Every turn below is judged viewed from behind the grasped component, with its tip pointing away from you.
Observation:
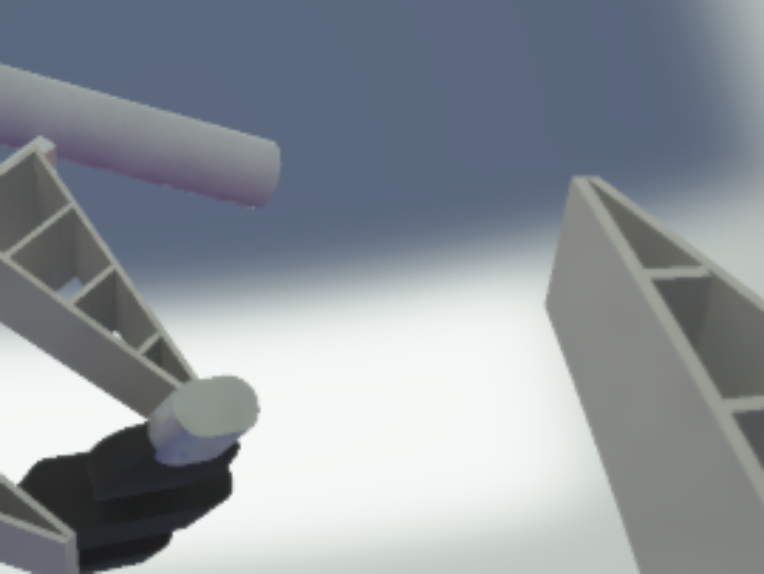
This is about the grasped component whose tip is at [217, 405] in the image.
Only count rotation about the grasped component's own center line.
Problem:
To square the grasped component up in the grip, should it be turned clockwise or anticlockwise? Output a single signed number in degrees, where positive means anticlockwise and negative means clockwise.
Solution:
-32
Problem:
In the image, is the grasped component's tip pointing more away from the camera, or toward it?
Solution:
toward
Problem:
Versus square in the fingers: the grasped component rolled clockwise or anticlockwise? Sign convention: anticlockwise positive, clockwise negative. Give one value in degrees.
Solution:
32
